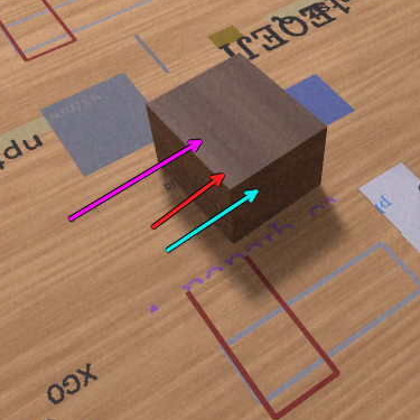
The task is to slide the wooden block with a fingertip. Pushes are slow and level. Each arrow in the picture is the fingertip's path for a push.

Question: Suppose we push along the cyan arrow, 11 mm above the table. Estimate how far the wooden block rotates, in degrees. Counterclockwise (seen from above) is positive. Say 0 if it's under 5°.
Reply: 36
